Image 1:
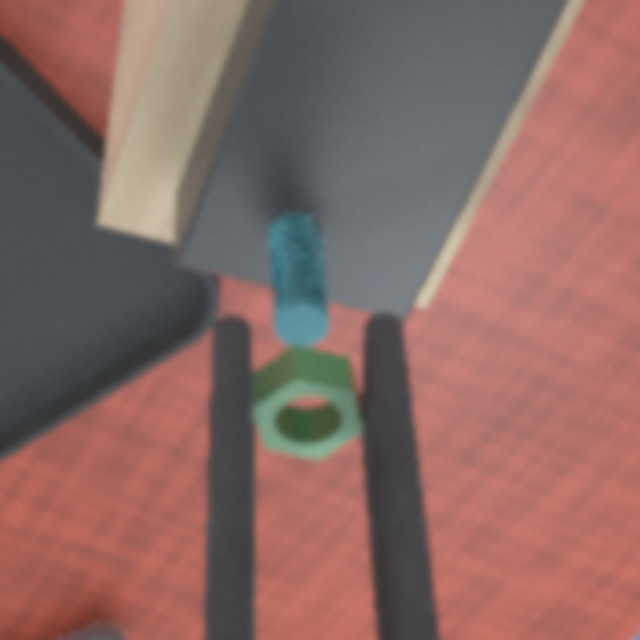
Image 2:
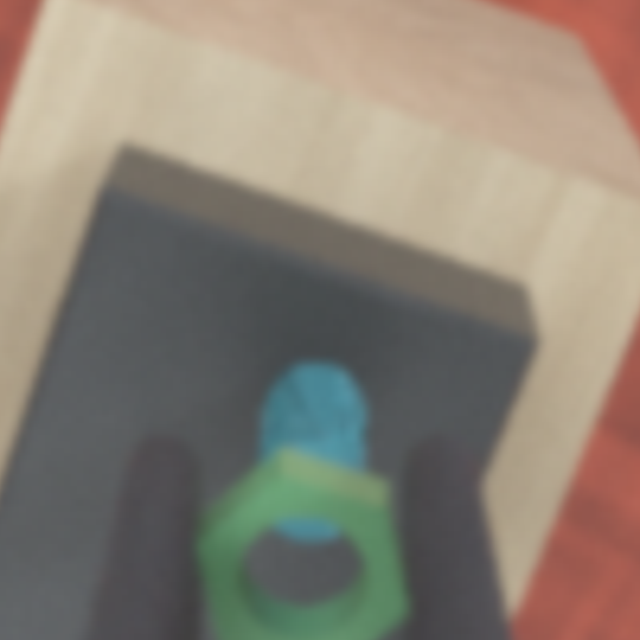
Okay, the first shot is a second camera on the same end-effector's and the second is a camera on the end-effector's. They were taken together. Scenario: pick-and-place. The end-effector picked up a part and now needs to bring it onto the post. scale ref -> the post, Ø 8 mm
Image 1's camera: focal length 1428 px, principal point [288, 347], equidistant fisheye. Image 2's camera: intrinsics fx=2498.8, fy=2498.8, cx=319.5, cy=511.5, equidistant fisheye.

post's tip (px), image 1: [302, 326]
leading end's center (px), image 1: [306, 383]
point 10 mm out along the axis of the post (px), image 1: [305, 375]
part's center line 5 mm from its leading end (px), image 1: [307, 410]
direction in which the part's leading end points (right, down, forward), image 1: [-0.03, -0.68, 0.74]
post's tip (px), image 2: [308, 492]
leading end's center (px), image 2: [304, 547]
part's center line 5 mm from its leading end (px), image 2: [303, 570]
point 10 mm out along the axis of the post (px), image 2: [305, 538]
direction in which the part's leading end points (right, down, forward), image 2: [0.01, -0.29, 0.96]
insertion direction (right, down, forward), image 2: [0.02, -0.33, 0.95]
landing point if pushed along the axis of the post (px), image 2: [308, 493]
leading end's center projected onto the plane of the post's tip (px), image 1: [302, 326]
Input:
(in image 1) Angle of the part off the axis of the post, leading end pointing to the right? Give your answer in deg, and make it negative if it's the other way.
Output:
1
